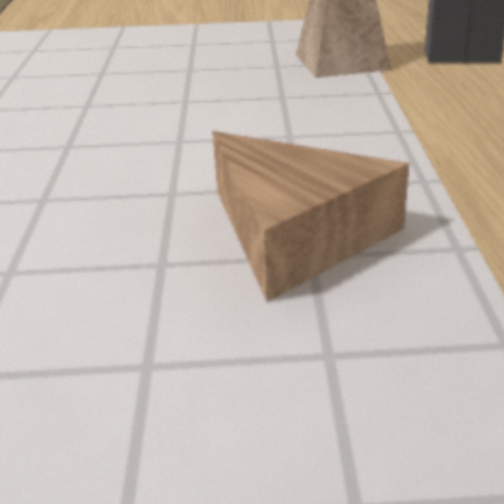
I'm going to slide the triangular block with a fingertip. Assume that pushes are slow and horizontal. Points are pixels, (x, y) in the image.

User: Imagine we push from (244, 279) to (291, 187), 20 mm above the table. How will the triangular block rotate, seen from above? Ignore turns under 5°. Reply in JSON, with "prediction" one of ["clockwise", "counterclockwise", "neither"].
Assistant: {"prediction": "neither"}
